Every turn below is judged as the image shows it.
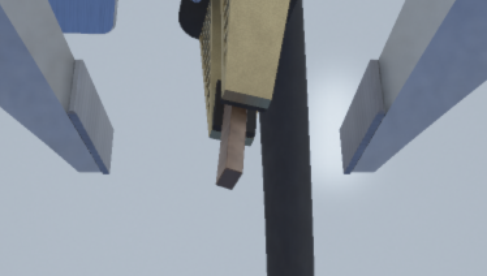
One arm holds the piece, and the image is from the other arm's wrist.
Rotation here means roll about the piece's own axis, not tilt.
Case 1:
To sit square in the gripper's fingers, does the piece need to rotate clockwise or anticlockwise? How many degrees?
Anticlockwise, 7 degrees
